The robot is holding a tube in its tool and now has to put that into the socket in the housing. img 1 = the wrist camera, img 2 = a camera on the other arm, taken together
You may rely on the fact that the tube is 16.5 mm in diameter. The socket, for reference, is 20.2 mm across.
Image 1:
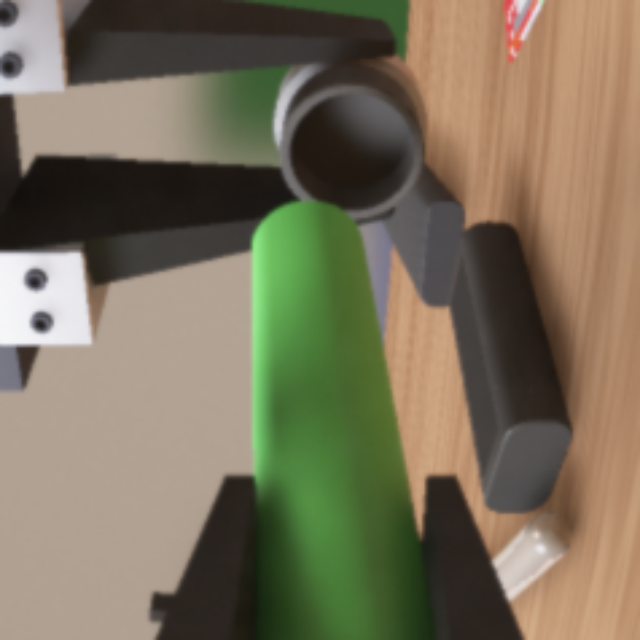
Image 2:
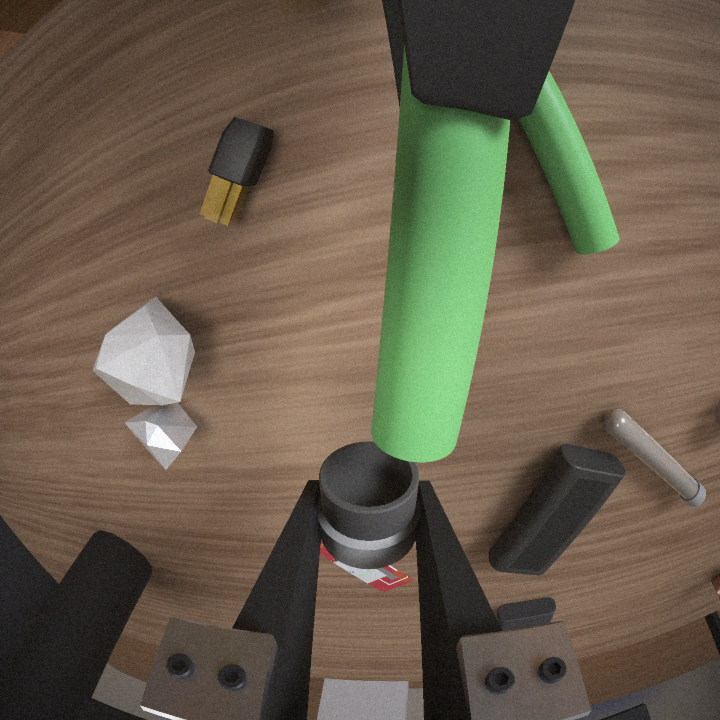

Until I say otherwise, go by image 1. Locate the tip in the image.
(308, 250)
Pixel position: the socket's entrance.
(352, 153)
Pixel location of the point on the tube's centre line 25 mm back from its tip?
(317, 348)
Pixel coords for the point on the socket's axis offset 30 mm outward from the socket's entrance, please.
(354, 232)
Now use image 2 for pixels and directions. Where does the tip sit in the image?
(414, 434)
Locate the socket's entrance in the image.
(369, 473)
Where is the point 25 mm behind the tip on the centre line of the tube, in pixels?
(433, 308)
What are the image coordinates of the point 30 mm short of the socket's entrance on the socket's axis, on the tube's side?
(369, 361)
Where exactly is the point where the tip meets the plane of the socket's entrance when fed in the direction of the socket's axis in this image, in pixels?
(407, 494)
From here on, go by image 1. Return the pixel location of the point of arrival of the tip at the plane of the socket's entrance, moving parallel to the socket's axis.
(311, 202)
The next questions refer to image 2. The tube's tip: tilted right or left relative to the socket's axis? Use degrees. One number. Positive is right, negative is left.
-4
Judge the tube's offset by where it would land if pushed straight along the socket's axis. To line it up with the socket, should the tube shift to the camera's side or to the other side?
the other side
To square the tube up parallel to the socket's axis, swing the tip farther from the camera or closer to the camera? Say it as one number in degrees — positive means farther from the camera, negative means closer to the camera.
5
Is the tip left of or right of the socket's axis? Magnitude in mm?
9.0 mm right
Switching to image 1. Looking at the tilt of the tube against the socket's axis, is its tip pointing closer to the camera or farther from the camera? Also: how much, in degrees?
4° closer
